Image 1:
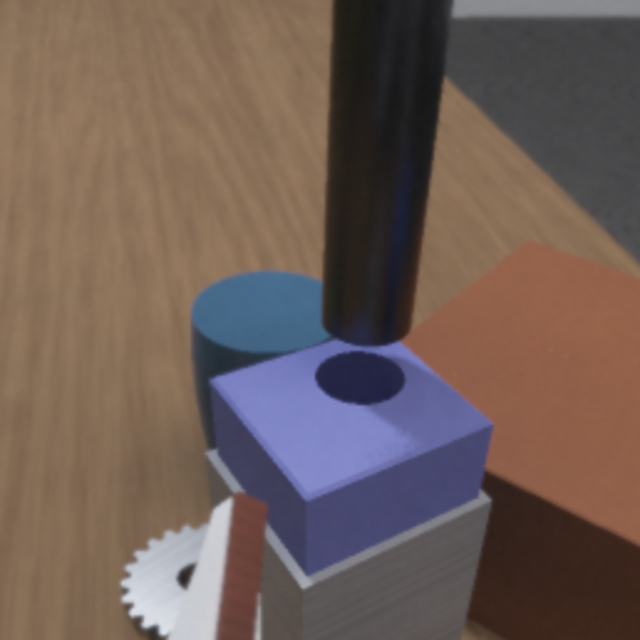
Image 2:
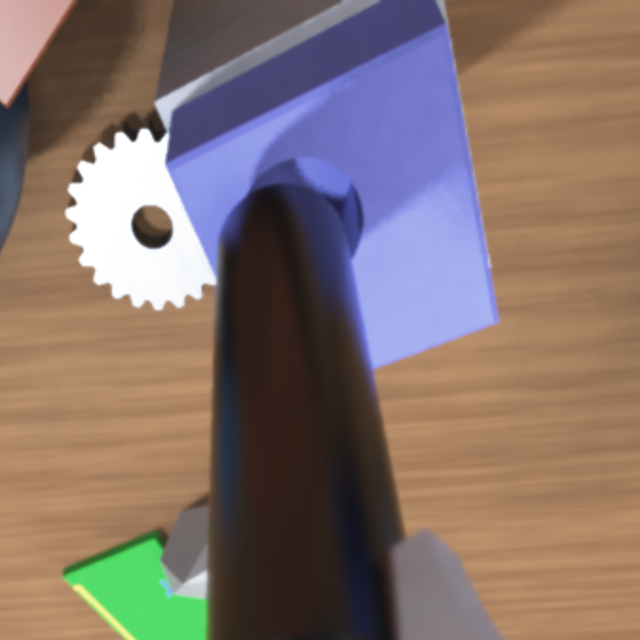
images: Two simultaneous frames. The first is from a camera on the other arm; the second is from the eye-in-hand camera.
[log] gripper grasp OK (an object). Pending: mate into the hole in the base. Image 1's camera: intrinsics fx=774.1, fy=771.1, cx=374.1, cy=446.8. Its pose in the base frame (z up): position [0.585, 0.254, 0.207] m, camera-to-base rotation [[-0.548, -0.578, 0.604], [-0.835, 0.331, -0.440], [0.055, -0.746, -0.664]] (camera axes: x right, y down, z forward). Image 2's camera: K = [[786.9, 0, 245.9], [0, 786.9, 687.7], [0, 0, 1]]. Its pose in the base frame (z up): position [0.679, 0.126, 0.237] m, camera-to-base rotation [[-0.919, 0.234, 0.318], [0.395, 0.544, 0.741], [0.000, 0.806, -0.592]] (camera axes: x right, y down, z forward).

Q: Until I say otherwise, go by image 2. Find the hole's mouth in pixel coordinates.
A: [300, 228]
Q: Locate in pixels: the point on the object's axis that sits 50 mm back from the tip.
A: [300, 479]
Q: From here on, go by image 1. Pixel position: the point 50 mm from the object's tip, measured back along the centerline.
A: [388, 57]
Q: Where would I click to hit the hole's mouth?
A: [360, 376]
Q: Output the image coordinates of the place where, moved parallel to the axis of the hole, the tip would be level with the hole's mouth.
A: [363, 367]
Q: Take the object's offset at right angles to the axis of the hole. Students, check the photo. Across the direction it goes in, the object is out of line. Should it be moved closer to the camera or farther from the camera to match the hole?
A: Closer
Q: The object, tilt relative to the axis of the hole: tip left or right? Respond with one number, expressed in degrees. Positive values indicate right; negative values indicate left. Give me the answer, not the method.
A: -1
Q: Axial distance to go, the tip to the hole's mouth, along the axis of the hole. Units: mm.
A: 11.8 mm
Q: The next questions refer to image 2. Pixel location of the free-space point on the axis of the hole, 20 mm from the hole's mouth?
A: [306, 295]
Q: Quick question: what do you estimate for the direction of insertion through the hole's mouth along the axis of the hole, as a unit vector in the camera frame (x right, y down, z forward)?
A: [0.00, -0.81, 0.59]
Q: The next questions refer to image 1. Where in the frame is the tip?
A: [366, 320]
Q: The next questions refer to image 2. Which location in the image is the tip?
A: [281, 256]
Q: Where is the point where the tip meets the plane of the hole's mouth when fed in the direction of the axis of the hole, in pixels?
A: [279, 219]
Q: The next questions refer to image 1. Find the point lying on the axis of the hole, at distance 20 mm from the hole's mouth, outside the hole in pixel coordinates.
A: [364, 294]
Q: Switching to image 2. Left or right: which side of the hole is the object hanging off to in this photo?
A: left
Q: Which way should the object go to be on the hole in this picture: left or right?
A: right
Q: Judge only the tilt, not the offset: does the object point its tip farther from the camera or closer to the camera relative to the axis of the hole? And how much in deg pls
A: Farther, 1°
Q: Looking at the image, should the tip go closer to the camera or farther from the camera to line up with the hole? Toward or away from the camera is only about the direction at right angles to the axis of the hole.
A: Farther
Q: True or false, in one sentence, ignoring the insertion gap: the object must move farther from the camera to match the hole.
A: True, it must move farther from the camera.
